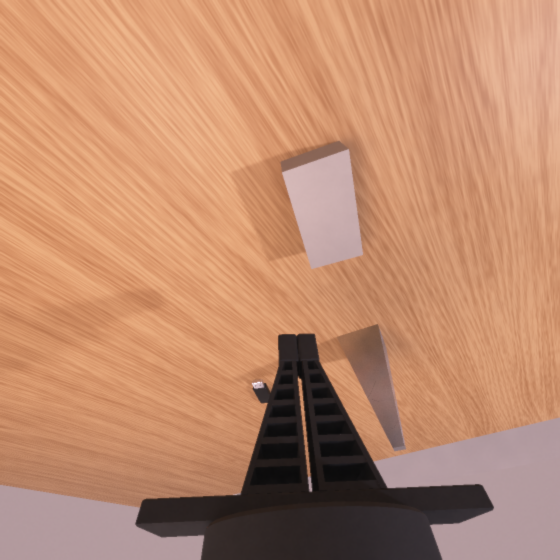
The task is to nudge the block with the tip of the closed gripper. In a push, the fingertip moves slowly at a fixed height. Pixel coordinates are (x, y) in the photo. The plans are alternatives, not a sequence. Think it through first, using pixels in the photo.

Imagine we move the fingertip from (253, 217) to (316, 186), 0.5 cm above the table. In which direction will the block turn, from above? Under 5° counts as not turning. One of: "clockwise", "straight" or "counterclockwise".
Center of mass: (324, 210)
Looking along the push, its line passes 1.4 cm left of the center of mass.
Pushing on the left turns it clockwise.
Answer: clockwise

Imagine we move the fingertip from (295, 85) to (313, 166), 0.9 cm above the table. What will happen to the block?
Center of mass: (324, 210)
The line of the push goes through the center of mass.
That leaves almost no lever to turn it.
Answer: It slides along with almost no turn.
